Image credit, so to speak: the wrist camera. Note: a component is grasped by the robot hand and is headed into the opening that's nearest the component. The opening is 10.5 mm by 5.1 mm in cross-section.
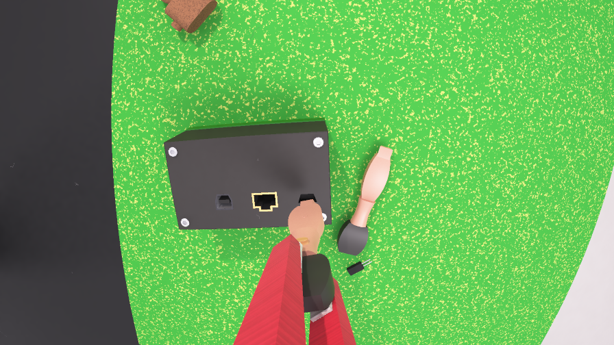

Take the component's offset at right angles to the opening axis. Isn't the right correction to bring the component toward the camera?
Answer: No
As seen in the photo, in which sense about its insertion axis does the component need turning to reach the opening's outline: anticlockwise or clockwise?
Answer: clockwise
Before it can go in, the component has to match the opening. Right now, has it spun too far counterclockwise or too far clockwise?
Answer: counterclockwise
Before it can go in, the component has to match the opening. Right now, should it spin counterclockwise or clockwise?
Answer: clockwise
